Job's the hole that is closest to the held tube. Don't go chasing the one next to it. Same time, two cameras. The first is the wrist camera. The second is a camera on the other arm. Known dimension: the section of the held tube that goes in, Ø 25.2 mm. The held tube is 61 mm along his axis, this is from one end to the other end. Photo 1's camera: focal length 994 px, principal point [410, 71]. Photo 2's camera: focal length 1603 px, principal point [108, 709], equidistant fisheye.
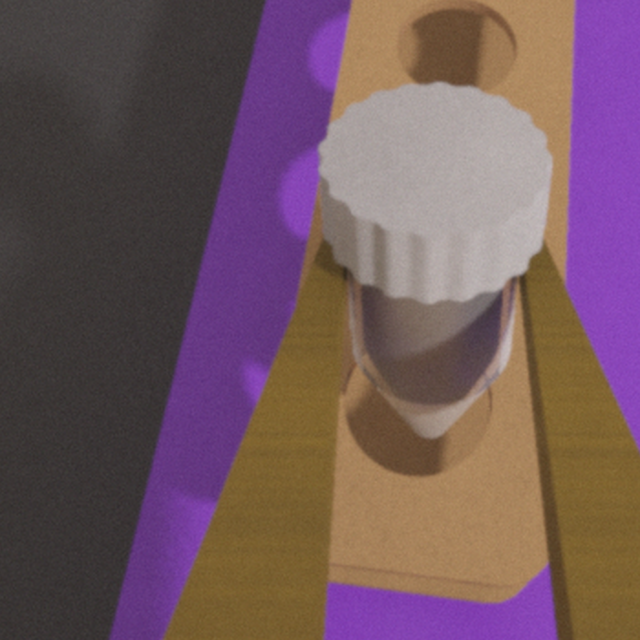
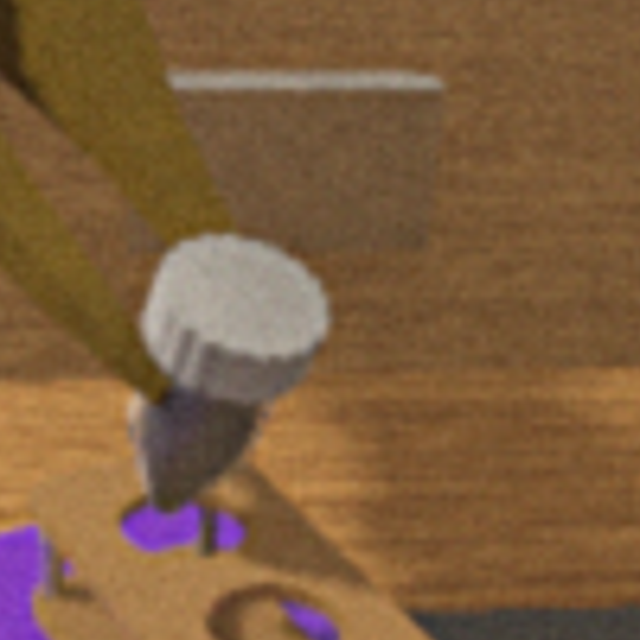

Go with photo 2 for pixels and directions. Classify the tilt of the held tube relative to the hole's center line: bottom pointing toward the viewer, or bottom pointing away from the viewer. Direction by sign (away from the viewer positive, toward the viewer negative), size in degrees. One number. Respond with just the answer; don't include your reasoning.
17
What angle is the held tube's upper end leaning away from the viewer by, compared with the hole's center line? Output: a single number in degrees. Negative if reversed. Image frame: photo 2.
-17
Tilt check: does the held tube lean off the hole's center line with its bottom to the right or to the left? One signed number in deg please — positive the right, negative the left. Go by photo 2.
-12
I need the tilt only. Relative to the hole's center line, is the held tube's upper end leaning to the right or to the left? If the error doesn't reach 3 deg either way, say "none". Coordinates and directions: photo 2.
Right
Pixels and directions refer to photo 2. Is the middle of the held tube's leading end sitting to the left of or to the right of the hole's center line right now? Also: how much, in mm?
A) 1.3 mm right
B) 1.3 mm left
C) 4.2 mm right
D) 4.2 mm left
D
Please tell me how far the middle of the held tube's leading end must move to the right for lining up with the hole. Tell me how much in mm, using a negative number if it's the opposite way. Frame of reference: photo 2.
4.2
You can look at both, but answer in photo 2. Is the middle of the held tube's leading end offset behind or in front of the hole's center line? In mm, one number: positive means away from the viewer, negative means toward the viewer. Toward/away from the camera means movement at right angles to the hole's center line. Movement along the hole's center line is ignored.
2.6
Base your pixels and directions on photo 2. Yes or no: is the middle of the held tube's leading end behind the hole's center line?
Yes
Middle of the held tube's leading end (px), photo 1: [429, 422]
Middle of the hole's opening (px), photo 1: [417, 398]
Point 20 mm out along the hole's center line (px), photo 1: [420, 364]
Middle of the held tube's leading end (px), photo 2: [163, 505]
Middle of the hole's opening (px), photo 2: [183, 522]
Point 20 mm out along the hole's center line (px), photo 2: [187, 438]
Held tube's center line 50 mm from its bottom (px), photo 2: [228, 336]
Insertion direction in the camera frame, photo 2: [-0.02, 0.76, 0.65]
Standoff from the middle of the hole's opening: 2.2 mm
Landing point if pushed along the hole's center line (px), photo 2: [162, 514]
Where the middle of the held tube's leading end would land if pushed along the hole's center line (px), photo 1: [429, 425]
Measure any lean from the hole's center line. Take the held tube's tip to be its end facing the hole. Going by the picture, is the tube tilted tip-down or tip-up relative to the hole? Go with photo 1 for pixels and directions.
tip-down
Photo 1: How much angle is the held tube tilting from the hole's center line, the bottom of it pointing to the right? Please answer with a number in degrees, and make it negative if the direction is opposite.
1
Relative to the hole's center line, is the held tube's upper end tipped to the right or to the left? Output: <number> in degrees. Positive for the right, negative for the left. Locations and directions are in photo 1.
-1
